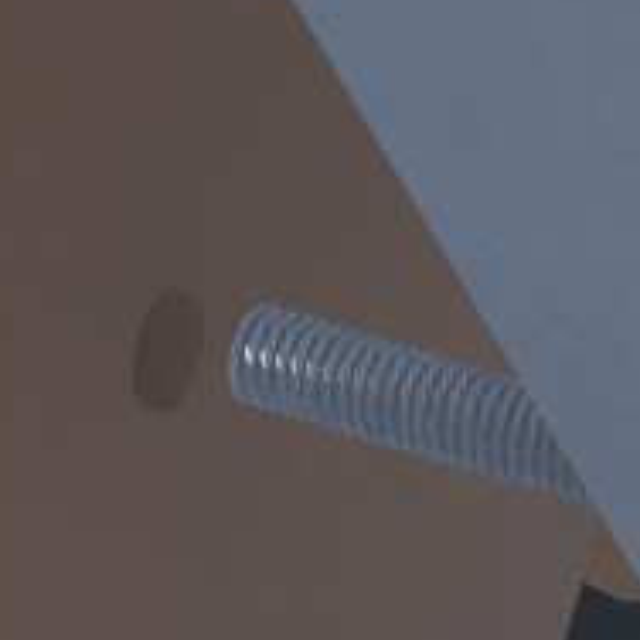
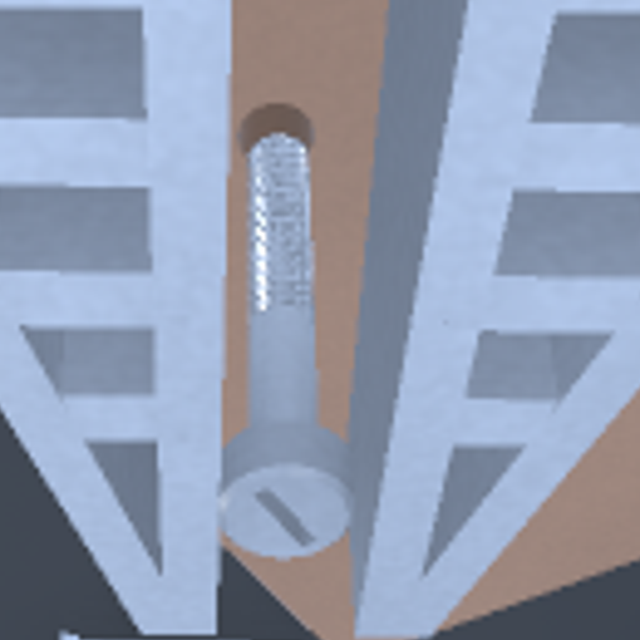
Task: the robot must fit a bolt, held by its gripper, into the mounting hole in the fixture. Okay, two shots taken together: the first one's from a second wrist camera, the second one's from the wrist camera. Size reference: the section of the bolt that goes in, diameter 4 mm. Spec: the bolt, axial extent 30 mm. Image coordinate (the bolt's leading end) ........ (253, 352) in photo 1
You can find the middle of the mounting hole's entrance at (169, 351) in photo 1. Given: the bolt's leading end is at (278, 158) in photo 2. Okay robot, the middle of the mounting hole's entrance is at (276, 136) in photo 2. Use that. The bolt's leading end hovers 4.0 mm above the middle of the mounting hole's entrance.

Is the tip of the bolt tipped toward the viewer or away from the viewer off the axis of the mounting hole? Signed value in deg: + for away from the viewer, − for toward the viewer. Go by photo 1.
0
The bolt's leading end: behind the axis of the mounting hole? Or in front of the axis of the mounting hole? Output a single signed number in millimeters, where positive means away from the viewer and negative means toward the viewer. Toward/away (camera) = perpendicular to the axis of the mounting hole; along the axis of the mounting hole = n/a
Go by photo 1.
-1.0
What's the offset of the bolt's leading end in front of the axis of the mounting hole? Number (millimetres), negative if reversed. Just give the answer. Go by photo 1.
1.0
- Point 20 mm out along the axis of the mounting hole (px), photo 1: (638, 491)
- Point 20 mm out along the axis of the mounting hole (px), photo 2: (280, 353)
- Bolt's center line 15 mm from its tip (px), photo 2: (281, 324)
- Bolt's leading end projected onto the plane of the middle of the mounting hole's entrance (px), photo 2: (277, 119)
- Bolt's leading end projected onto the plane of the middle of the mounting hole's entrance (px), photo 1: (161, 325)
